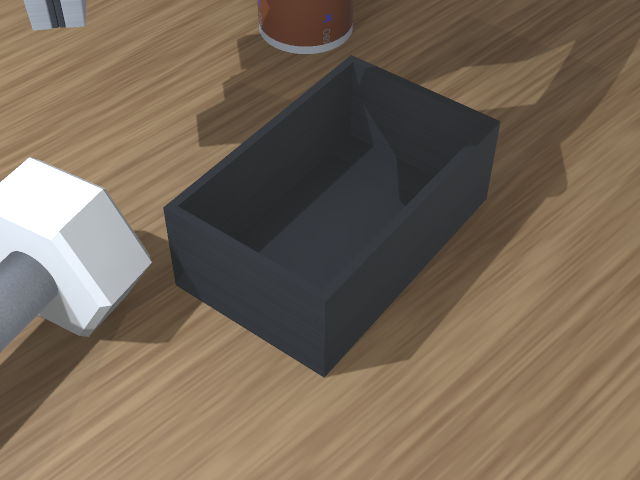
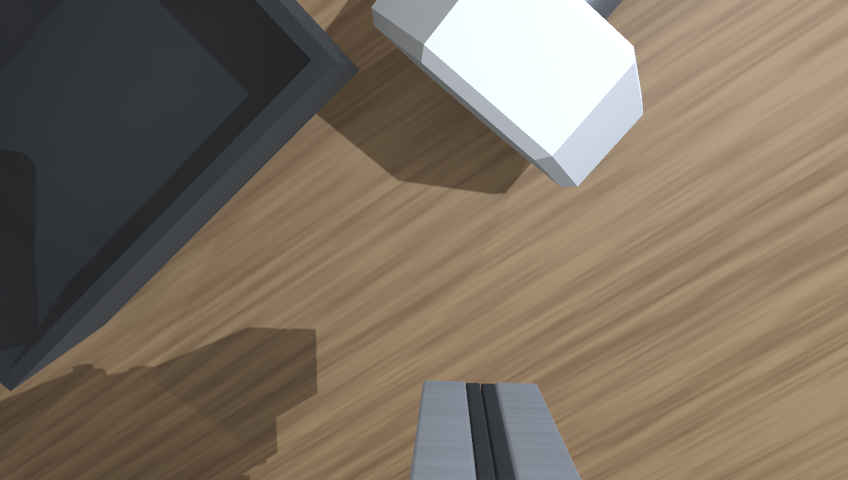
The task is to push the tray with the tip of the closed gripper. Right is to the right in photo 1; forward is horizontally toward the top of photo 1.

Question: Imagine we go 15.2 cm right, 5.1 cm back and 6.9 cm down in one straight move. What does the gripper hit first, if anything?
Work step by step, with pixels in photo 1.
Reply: Path of the gripper's tip: (60, 13) to (435, 227)
Height above the table: 9.5 cm to 2.5 cm
After 15.1 cm, a finger hits the tray at (418, 193).
Answer: The tray
